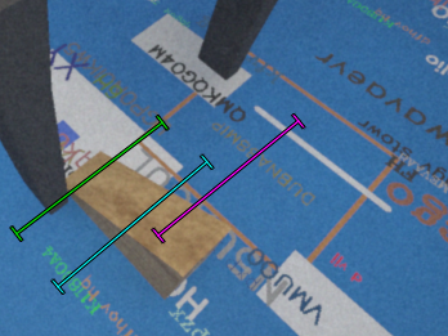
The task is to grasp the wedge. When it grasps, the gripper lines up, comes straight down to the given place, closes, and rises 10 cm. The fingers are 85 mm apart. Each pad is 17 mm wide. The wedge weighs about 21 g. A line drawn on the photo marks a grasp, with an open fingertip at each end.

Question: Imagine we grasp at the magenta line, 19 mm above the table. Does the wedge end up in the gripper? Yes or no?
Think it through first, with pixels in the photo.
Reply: Open fingertips: (158, 235) and (298, 121)
Way in: a finger hits the wedge at (179, 240).
Answer: No
